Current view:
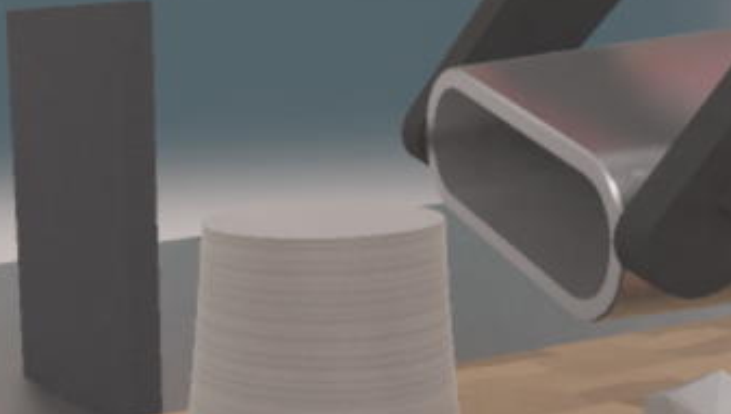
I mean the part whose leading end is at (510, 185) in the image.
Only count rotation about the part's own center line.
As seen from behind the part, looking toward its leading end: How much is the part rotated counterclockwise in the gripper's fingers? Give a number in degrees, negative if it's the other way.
7
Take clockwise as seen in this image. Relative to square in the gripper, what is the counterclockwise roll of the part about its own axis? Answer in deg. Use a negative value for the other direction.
-7
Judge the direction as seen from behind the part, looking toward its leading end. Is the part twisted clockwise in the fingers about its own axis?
No
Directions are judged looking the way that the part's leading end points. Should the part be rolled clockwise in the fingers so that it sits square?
Yes
